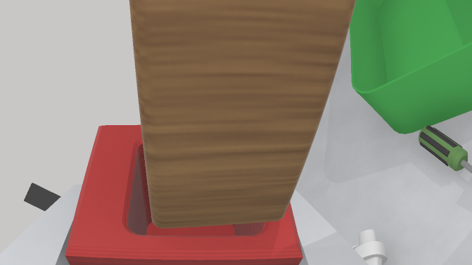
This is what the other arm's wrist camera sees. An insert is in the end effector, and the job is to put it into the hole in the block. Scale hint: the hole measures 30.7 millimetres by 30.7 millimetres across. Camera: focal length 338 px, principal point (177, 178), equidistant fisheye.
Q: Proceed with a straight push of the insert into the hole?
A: No. Tilt the insert's rear end 2° away from the camera, pivoting on its tip. Roll it 4° clockwise, as seen from its rear end. Shift the insert 0.39 cm left and 0.10 cm away from the camera. Then slide it straight in.

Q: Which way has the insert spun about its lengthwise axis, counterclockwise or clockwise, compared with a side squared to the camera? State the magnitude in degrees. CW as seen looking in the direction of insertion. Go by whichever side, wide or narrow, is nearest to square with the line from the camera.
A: Counterclockwise, 12°
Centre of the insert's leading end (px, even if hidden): (212, 176)
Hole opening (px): (195, 179)
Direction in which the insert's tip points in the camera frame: [0.01, 0.65, 0.76]
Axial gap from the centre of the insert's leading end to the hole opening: 0.26 cm
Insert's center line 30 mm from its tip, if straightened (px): (223, 58)
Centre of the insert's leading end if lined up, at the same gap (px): (196, 172)
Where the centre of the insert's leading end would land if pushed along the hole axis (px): (211, 184)
